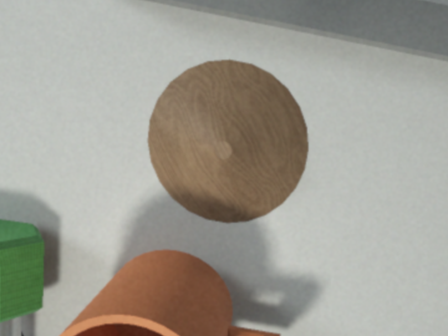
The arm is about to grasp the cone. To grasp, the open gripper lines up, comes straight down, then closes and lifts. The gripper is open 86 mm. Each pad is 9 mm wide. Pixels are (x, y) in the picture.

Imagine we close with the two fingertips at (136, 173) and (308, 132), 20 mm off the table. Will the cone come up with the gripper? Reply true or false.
false
